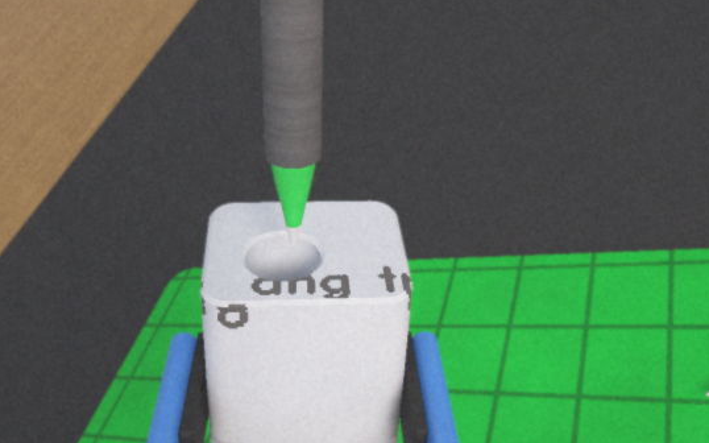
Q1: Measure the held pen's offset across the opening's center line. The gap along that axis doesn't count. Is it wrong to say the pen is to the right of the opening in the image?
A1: No
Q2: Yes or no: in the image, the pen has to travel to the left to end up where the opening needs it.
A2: Yes
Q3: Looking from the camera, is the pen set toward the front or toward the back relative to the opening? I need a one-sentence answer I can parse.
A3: It is set toward the front.
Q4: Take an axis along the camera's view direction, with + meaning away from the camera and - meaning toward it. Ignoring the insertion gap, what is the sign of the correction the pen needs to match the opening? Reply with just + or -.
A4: +
